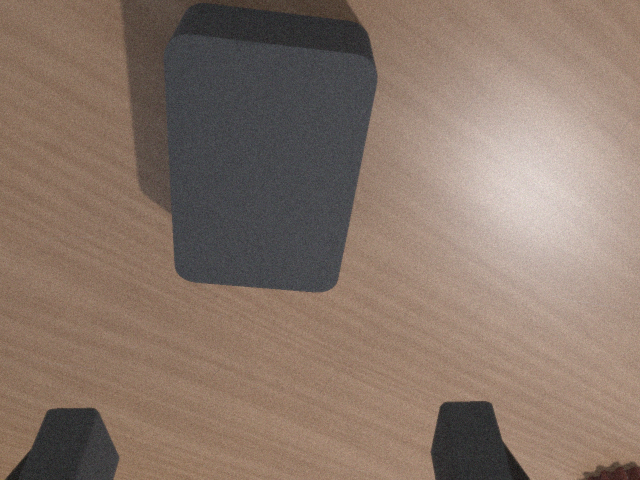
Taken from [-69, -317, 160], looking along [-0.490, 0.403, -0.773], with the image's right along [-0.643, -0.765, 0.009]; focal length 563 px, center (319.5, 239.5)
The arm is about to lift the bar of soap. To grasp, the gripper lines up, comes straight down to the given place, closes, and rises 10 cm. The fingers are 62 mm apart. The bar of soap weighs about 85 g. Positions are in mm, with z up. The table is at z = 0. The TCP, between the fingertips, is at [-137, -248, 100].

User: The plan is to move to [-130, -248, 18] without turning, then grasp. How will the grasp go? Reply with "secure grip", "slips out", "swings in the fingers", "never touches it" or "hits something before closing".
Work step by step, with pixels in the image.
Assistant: Open fingertips: [165, 174] and [373, 171]
Their height above the table: 18 mm
Way in: clear.
The fingers overlap it by 7 mm from their tips.
Width at the pads: 55 mm
Once gripped, the pads press on it about 5° from head-on.
Weight: about 85 g
Center of mass: [266, 163], 0 mm horizontally from the middle of where it's gripped
The pads can hold that.
Answer: secure grip
